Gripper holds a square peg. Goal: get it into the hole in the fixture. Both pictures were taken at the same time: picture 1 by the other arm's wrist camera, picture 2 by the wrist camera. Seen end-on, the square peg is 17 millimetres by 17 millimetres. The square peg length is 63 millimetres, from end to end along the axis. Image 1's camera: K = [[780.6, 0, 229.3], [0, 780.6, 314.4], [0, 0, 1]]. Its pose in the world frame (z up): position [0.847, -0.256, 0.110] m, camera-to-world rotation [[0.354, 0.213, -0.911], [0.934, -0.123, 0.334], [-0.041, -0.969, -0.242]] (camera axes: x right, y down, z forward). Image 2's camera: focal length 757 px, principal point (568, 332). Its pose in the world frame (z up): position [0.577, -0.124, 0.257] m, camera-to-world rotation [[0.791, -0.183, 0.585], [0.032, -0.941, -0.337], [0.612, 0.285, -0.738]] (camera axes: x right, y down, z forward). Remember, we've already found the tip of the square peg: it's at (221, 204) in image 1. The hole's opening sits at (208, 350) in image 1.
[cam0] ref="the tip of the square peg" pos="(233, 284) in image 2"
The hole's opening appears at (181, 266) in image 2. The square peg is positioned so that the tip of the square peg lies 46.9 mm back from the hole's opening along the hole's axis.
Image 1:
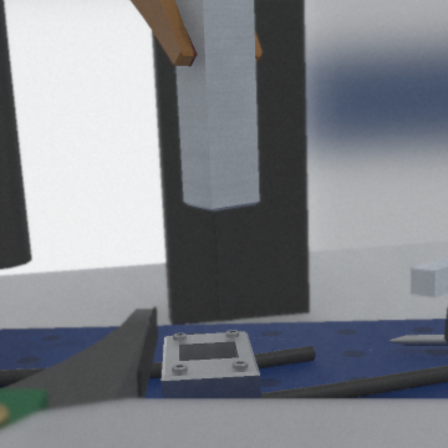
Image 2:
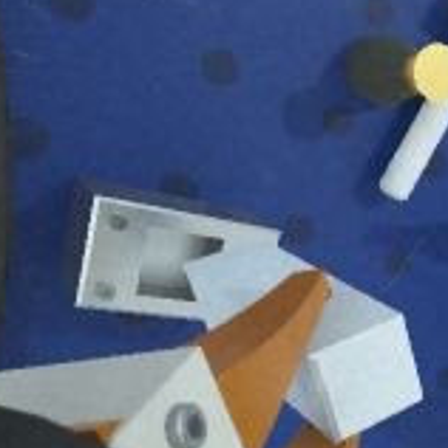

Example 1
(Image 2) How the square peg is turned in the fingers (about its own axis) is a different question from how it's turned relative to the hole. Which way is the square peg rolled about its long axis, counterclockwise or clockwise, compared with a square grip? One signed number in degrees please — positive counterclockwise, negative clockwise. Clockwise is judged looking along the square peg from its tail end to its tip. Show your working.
Across its tip, its midline runs from (199, 297) to (266, 273)
Square in the fingers, that would run from (199, 297) to (266, 272)
So it's rolled about 0°
Answer: 0
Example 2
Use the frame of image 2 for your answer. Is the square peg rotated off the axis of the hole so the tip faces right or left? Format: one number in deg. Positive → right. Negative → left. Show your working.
Tip at (233, 284)
50 mm back along its center line: (335, 355)
If it were straight, that would be at (316, 353)
The difference has a component of 19.3 px right
At about 5.74 px/mm, that's 19.3 / 5.74 = 3.4 mm
Its tail end leans asin(3.4 / 50) = 4° that way, so its tip points left
Answer: -4
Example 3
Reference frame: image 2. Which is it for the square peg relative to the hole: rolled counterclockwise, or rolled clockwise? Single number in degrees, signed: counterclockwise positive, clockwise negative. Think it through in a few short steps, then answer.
Across its tip, its midline runs from (199, 297) to (266, 273)
Matched to the hole, that would run from (198, 280) to (267, 289)
So it's rolled about 29° counterclockwise
Answer: 29
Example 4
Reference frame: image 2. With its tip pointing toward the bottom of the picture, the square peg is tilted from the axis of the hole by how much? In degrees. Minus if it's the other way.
-2
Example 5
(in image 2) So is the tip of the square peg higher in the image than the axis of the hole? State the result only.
yes
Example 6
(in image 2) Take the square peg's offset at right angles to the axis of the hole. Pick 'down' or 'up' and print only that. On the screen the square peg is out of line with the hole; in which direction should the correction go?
down
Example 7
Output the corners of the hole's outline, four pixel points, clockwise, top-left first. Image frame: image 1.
(179, 344), (235, 341), (239, 357), (179, 361)
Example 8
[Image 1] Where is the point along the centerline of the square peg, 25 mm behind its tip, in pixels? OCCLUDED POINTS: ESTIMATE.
(217, 122)
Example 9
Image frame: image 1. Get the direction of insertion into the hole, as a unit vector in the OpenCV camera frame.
[0.04, 0.97, 0.24]
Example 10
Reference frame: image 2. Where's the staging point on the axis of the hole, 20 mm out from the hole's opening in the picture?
(200, 284)
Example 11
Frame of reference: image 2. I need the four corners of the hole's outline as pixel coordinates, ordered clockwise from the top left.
(148, 225), (224, 239), (211, 304), (135, 294)
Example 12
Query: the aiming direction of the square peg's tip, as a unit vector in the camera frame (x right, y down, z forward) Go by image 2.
[-0.66, -0.29, 0.69]
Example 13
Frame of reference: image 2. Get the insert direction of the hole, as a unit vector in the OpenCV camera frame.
[-0.61, -0.28, 0.74]
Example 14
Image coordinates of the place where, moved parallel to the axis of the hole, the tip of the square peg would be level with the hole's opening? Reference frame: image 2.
(183, 243)
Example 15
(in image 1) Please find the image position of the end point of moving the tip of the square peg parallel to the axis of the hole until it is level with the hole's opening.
(227, 349)
